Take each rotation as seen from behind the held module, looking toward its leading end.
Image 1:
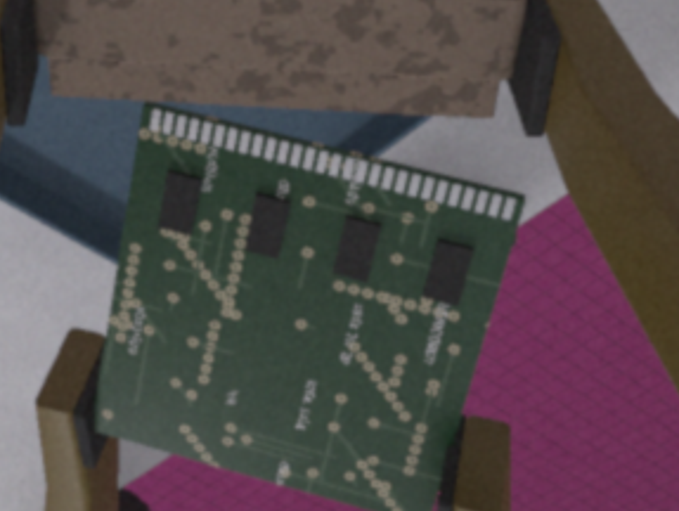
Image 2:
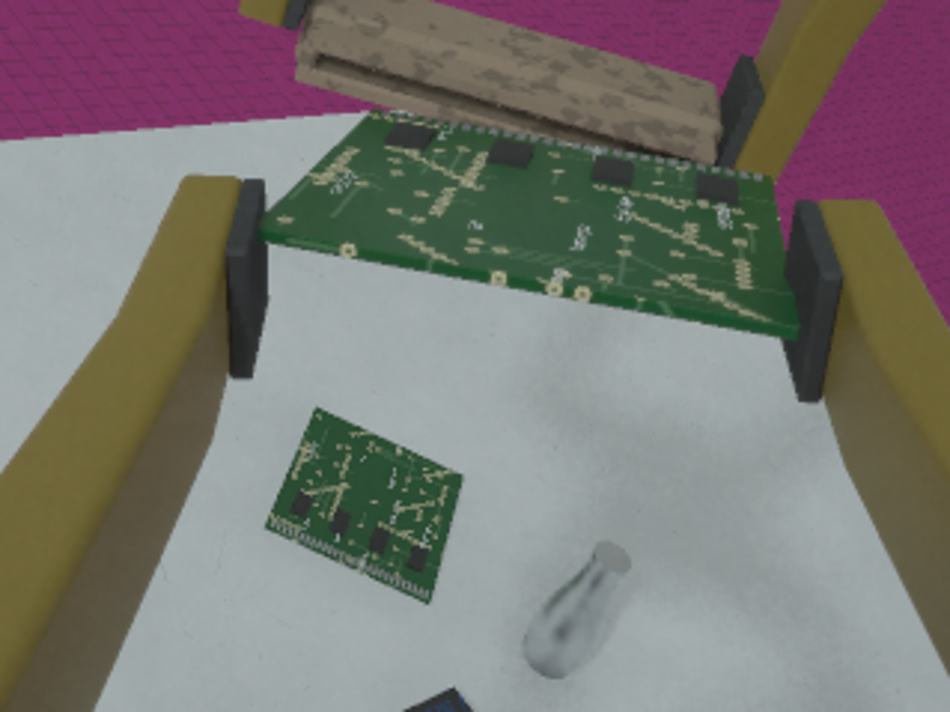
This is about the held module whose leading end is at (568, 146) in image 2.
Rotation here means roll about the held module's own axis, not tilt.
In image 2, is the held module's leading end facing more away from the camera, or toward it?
away
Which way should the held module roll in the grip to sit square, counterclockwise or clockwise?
counterclockwise
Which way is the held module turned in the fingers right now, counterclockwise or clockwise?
clockwise
